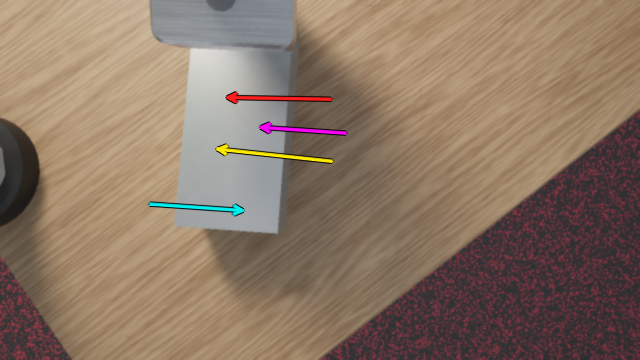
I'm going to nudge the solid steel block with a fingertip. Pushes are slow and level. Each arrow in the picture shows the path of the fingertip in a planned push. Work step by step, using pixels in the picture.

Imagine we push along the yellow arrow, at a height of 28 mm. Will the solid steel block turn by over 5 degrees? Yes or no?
Center of mass: [244, 120]
Path: [331, 161] to [218, 149]
Looking along the push, its line passes 22 mm left of the center of mass.
Pushing on the left turns it clockwise.
Answer: Yes
